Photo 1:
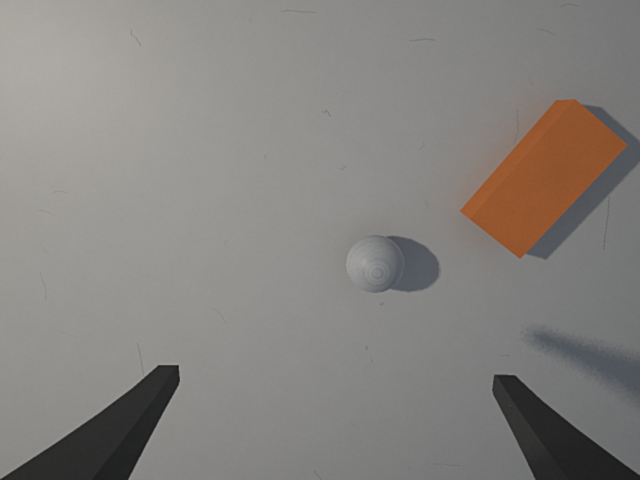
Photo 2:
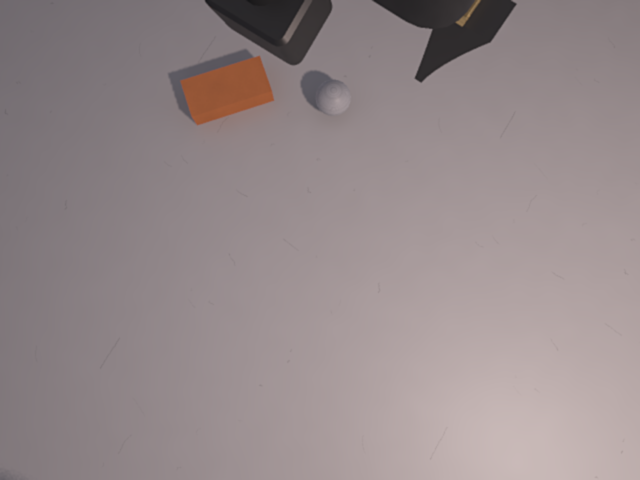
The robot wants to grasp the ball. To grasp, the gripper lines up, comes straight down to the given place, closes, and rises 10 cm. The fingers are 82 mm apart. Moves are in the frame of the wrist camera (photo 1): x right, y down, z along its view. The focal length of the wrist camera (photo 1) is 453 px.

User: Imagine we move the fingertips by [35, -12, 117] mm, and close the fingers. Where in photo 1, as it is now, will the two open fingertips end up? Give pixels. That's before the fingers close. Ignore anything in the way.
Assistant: [315, 284] and [474, 287]

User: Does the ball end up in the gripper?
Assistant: No.

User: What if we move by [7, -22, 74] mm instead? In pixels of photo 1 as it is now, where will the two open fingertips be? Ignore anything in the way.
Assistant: [249, 270] and [442, 274]

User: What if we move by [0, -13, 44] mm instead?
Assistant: [217, 300] and [445, 305]

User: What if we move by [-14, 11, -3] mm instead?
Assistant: [122, 419] and [441, 430]

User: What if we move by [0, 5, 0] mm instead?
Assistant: [179, 392] and [493, 401]

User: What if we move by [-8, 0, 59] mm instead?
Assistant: [206, 328] and [415, 334]

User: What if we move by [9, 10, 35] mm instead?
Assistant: [238, 371] and [480, 378]

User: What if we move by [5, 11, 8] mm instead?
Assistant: [205, 402] and [498, 411]
